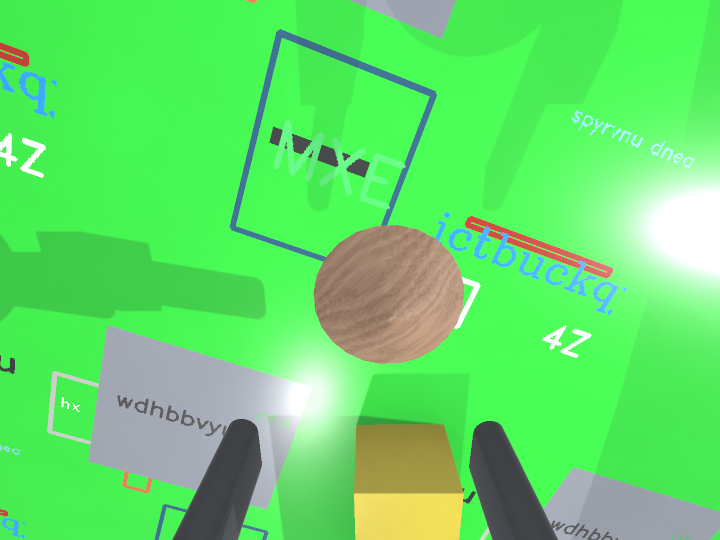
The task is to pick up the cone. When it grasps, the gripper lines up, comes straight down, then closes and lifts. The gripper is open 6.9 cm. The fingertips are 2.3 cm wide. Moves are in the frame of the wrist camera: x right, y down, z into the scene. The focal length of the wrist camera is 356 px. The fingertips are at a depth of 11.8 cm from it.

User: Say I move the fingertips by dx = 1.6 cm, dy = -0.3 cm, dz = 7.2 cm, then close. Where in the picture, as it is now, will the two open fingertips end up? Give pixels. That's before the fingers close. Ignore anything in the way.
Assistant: (327, 372) and (457, 373)

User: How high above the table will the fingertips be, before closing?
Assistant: 1.4 cm

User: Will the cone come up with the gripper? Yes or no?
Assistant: No

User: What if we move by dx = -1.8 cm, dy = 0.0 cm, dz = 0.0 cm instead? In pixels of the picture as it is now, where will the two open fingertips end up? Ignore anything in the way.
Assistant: (207, 444) and (415, 446)
